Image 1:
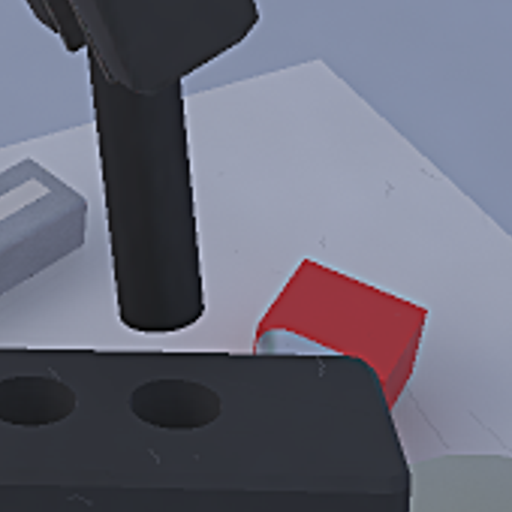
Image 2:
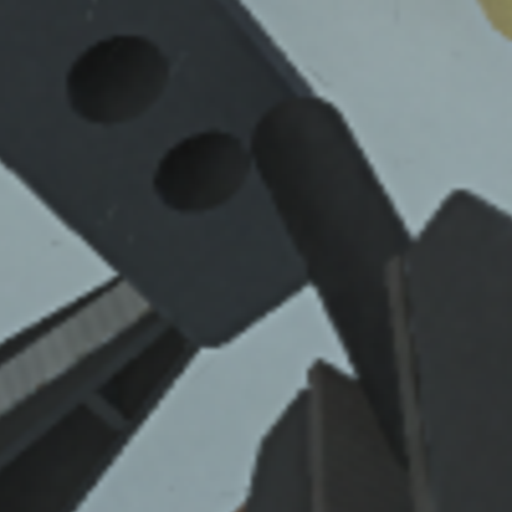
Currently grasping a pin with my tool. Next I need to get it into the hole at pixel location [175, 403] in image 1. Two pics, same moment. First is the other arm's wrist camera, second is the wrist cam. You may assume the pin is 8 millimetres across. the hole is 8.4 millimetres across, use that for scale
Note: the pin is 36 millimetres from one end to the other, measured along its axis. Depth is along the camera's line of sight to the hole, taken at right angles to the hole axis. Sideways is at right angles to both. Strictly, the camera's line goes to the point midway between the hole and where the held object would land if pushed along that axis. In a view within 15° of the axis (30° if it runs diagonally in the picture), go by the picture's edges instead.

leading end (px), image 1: x=161, y=310
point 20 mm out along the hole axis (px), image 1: x=183, y=197
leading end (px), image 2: x=298, y=139
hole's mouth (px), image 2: x=202, y=172
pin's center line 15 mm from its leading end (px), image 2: x=353, y=244
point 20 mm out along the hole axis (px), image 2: x=288, y=330
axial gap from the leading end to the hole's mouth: 5 mm
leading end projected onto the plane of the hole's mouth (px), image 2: x=278, y=105
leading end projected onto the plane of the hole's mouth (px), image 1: x=160, y=355
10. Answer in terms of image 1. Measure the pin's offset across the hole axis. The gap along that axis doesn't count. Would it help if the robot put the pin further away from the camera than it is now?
No
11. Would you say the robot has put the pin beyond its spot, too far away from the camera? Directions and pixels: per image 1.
Yes
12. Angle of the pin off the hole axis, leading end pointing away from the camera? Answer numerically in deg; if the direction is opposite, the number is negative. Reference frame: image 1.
2
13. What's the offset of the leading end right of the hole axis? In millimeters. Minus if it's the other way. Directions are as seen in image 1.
-2
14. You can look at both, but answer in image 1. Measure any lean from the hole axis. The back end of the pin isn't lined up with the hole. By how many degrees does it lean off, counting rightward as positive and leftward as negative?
-7°
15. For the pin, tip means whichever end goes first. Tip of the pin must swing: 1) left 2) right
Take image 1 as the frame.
1
